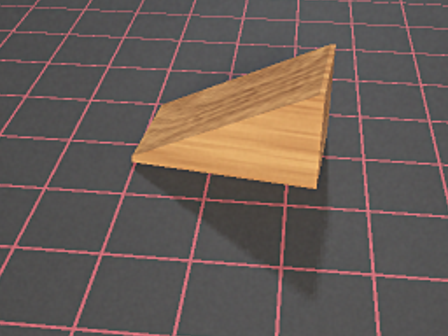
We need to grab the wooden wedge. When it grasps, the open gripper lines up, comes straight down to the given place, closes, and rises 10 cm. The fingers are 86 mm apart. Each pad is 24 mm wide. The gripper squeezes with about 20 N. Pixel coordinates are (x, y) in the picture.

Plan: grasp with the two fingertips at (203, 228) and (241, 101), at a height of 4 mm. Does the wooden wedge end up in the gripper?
Yes.
